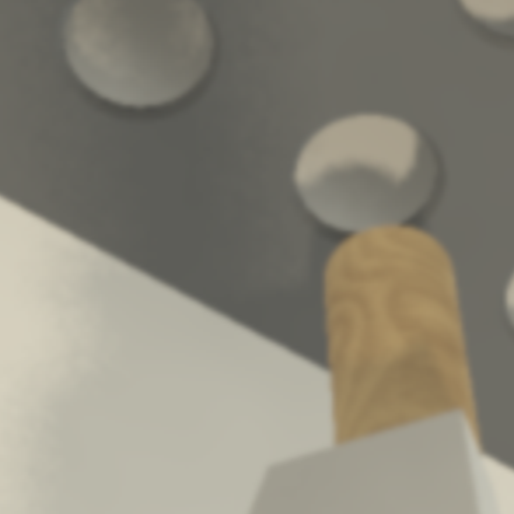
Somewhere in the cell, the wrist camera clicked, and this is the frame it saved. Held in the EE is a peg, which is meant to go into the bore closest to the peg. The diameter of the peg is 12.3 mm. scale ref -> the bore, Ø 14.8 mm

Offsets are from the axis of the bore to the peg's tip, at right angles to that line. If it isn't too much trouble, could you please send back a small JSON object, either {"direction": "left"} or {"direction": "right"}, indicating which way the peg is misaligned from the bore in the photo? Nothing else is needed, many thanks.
{"direction": "right"}

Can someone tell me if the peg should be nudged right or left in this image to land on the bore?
It should be nudged left.

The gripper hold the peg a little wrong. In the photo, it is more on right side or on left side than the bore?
Right side
